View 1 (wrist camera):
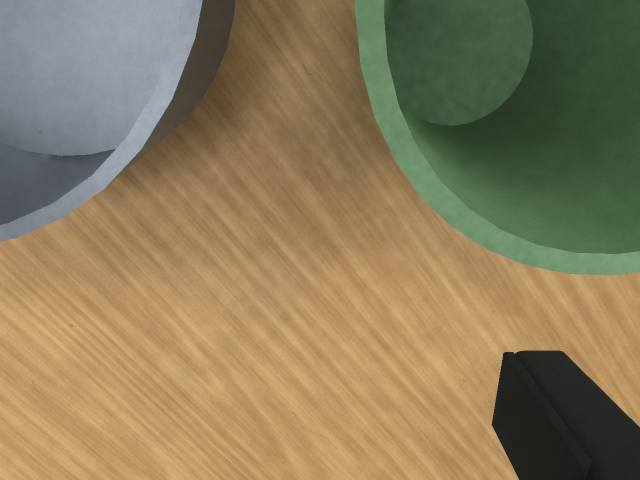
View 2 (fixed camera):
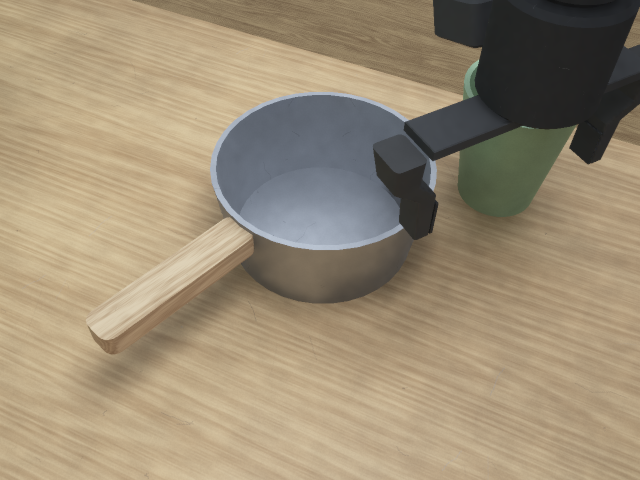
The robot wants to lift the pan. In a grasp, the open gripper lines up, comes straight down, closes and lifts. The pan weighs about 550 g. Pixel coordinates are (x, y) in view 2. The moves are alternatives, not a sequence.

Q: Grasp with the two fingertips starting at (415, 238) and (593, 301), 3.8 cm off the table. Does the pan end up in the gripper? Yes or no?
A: No

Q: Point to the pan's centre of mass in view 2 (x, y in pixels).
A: (316, 210)

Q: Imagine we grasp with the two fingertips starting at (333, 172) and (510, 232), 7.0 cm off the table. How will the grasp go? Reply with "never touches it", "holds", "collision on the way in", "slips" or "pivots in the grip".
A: never touches it
